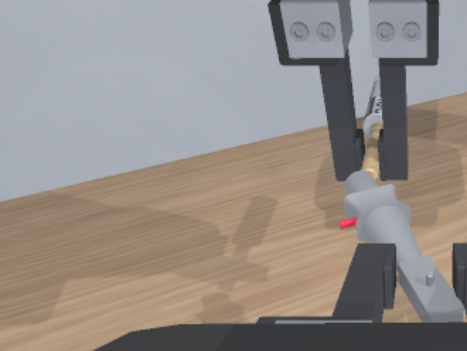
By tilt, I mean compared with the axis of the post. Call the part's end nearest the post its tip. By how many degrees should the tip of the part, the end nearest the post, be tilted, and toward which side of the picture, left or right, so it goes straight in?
25° to the right

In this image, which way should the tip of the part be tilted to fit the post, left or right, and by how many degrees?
Right, 25 degrees

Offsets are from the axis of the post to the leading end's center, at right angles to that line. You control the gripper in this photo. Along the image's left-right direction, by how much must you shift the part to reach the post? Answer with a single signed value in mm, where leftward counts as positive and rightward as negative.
-3.0 mm
